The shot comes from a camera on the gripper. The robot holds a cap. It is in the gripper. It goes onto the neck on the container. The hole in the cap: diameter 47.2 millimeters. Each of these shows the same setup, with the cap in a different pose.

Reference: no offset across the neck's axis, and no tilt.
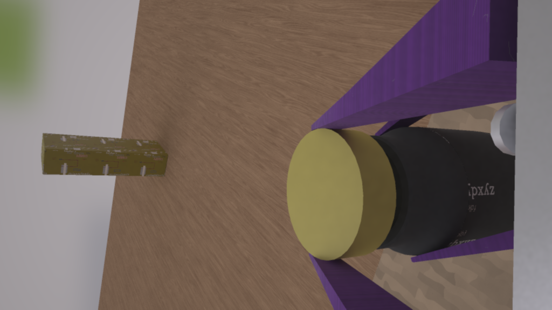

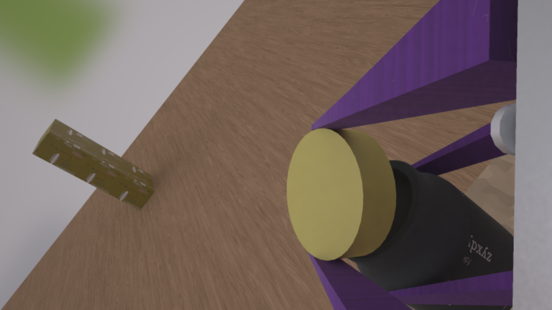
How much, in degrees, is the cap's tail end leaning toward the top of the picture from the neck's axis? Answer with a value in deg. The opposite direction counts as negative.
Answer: -28.0
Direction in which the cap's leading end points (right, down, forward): [0.88, 0.02, 0.48]

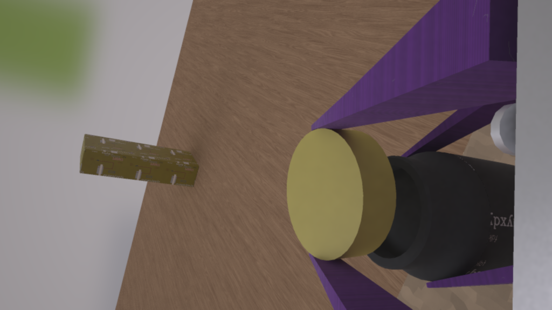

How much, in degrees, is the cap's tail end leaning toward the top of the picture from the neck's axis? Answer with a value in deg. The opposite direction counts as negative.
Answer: -6.6
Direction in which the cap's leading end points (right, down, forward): [0.88, 0.02, 0.48]
